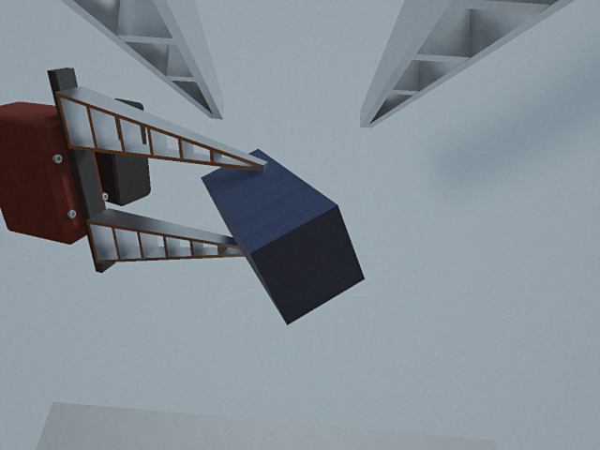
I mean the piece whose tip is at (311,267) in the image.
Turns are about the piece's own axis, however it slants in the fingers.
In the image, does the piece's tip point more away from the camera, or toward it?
toward
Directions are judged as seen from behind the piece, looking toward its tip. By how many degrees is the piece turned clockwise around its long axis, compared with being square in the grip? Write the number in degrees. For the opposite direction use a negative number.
21
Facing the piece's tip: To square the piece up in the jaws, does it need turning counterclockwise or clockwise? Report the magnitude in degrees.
clockwise, 21°
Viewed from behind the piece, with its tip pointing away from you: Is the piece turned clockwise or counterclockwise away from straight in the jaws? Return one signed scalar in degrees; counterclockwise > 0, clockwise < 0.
-21
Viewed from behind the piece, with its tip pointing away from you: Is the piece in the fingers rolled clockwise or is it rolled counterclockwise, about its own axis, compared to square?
clockwise
